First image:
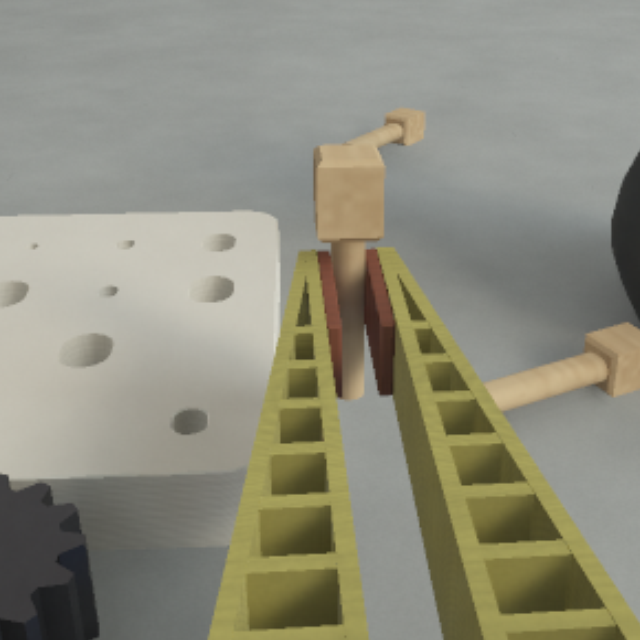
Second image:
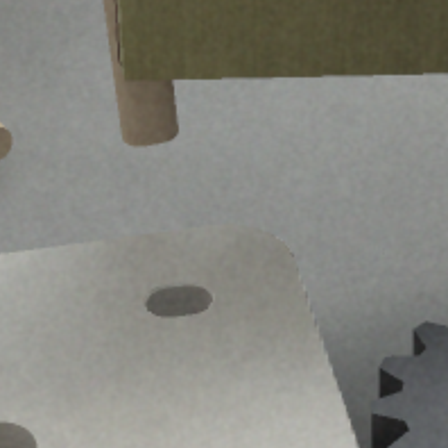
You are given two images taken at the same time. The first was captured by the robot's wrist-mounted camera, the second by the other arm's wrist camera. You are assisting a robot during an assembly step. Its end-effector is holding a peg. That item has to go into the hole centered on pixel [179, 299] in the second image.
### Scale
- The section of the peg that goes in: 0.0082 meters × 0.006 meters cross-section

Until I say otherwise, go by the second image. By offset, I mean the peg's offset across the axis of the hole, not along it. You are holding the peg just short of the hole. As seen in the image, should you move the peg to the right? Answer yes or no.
Yes
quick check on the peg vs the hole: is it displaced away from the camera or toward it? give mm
away from the camera, 30.5 mm
